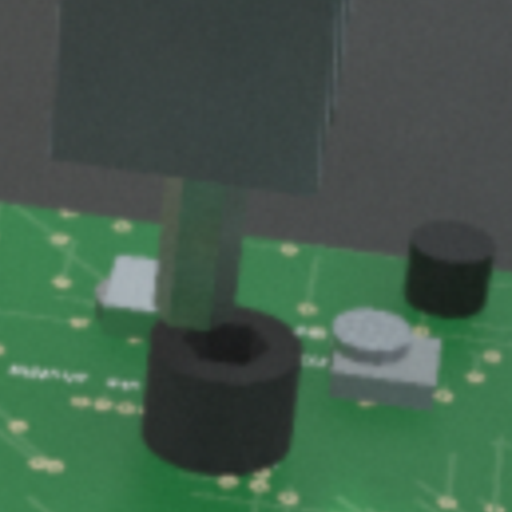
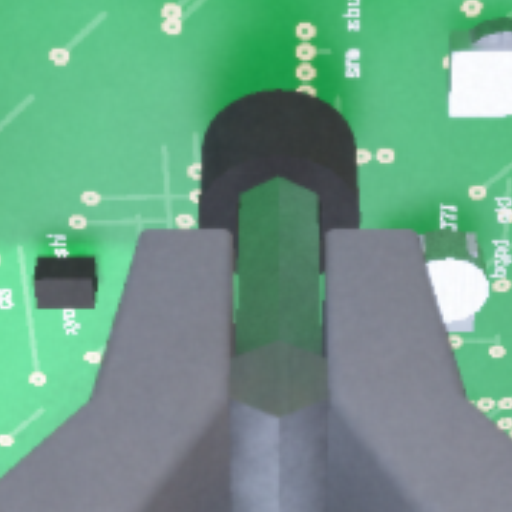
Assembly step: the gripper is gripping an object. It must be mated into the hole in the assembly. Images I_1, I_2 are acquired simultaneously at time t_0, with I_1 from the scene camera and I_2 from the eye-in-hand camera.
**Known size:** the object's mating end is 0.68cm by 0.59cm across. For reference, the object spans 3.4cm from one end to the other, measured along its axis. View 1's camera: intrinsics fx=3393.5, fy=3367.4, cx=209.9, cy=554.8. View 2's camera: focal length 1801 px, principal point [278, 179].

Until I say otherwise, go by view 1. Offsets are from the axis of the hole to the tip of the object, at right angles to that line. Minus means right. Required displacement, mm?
-3.0 mm
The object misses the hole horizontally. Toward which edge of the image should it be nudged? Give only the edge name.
right
